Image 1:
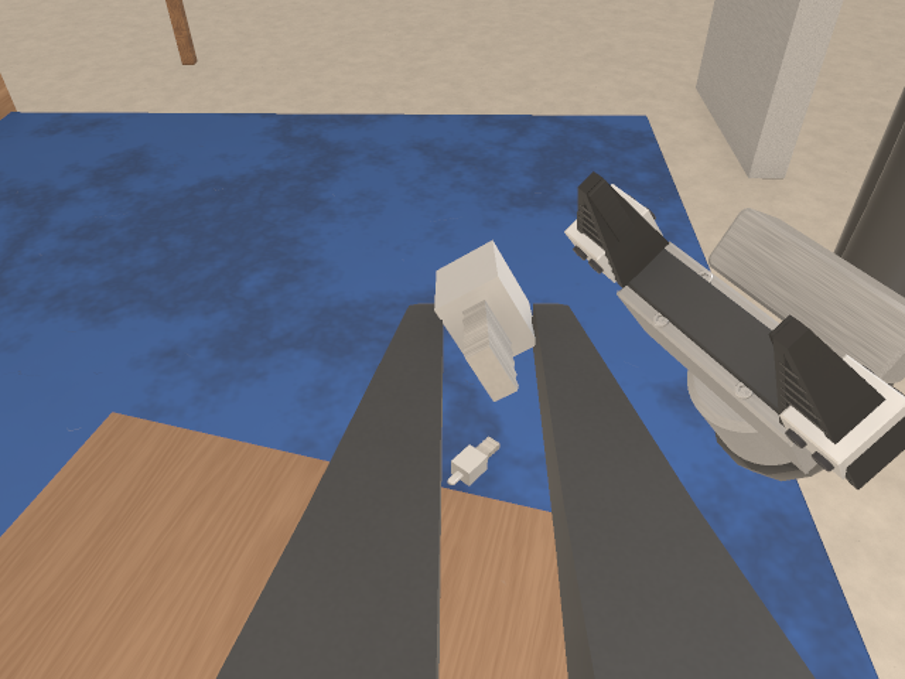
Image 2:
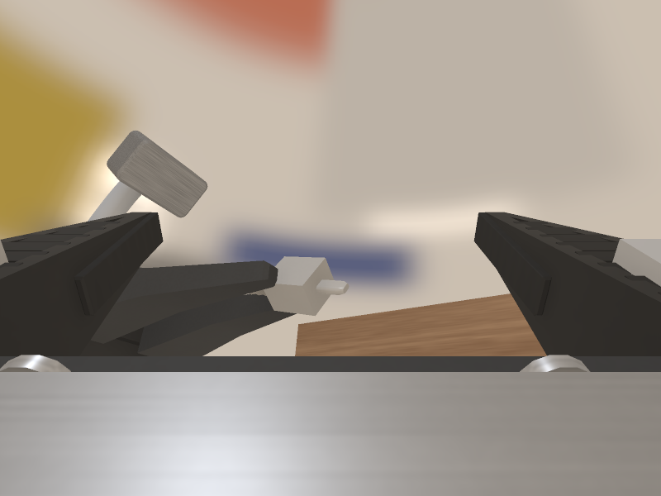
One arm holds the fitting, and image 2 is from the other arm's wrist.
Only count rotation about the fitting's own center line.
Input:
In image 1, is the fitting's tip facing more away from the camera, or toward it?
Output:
away
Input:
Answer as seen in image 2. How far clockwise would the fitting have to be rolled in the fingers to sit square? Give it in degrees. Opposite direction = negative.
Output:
-30
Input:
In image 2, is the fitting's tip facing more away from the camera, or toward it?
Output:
toward
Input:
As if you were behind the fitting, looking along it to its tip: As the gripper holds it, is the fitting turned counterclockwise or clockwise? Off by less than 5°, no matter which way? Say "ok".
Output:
counterclockwise
